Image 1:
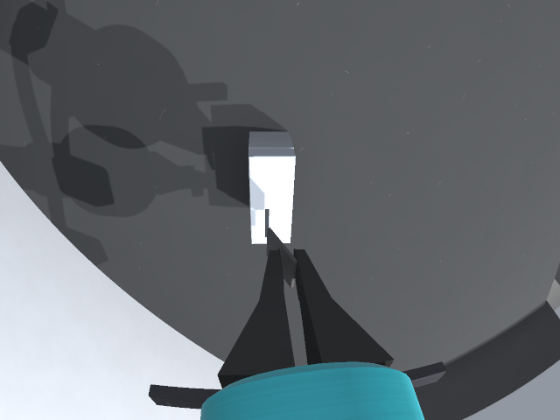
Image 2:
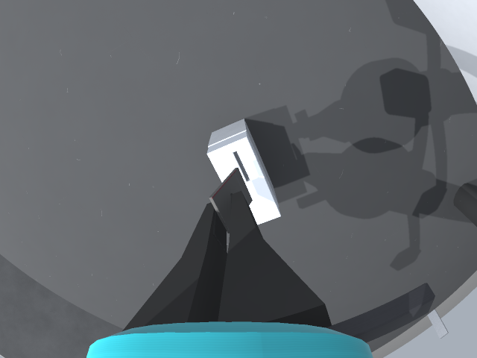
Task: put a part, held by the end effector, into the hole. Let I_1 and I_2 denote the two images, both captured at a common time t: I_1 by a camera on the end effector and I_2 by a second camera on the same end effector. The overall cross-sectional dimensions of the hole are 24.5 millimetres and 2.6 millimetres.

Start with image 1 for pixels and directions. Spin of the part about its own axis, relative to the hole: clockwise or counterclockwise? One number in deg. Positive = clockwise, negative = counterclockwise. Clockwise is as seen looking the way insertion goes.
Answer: 0
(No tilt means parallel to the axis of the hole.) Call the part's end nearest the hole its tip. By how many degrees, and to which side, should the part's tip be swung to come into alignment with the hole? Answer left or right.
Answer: 26 degrees, right
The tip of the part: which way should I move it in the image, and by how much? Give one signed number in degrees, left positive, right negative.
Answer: -26°
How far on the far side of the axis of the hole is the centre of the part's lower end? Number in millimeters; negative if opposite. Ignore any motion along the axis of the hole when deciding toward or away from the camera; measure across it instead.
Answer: -1.7
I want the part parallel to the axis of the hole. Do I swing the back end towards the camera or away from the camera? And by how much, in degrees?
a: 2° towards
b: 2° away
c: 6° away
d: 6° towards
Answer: d
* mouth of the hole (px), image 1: [266, 223]
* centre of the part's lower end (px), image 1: [268, 241]
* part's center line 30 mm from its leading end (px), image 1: [292, 272]
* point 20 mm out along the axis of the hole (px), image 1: [267, 241]
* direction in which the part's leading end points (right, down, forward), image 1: [-0.50, -0.54, 0.68]
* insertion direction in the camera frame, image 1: [-0.07, -0.55, 0.83]
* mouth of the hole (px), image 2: [241, 167]
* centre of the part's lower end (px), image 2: [244, 184]
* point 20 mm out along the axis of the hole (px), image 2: [243, 180]
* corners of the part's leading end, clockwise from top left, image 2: [235, 167], [238, 167], [252, 199], [249, 200]
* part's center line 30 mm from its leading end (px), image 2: [221, 214]
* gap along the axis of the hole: 22.2 mm
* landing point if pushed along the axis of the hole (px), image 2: [242, 169]
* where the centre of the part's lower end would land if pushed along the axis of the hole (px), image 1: [266, 222]
